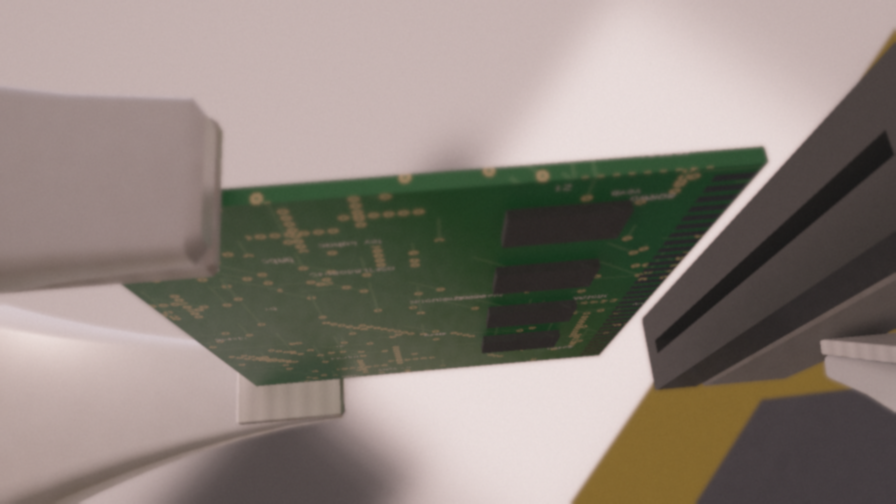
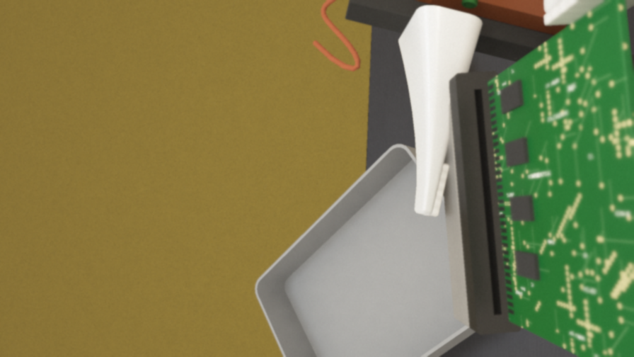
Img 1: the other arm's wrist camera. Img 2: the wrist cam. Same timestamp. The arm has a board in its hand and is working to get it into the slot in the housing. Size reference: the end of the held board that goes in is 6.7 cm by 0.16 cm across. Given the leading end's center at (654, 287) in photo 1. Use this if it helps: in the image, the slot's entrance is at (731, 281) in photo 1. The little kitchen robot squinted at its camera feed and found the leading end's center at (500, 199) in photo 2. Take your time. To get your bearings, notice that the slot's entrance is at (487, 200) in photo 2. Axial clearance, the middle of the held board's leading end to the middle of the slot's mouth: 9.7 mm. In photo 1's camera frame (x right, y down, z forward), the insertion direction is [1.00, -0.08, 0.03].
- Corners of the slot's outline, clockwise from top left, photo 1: (655, 339), (881, 133), (890, 158), (658, 353)
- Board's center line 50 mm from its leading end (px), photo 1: (249, 322)
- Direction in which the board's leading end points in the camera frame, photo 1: [1.00, -0.08, 0.03]
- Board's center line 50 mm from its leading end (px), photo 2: (612, 191)
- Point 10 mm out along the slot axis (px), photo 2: (501, 199)
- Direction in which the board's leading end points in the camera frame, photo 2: [-0.04, 0.06, 1.00]
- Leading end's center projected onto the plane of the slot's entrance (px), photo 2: (487, 200)
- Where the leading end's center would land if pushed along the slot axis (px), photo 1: (731, 281)
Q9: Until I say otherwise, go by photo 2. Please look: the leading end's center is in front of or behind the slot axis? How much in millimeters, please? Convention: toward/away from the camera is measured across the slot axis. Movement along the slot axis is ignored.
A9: 0.0 mm
